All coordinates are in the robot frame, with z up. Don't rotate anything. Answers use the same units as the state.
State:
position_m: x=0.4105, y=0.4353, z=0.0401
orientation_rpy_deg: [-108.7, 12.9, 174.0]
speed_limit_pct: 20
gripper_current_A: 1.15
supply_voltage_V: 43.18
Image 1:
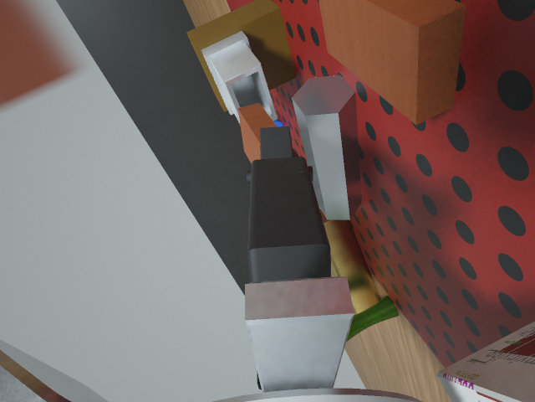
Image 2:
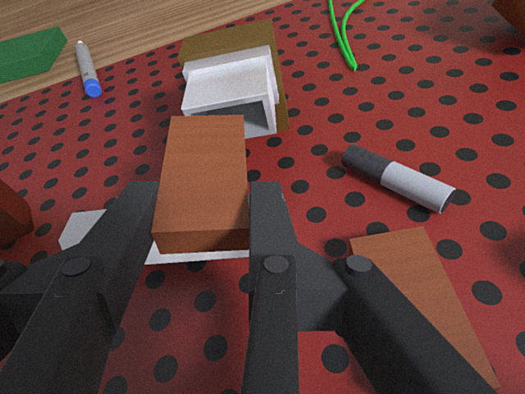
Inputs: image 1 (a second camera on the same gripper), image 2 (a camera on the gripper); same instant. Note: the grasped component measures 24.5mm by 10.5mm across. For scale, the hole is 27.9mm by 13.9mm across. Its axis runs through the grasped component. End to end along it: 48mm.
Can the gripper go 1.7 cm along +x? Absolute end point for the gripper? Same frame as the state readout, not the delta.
x=0.4275, y=0.4353, z=0.0401
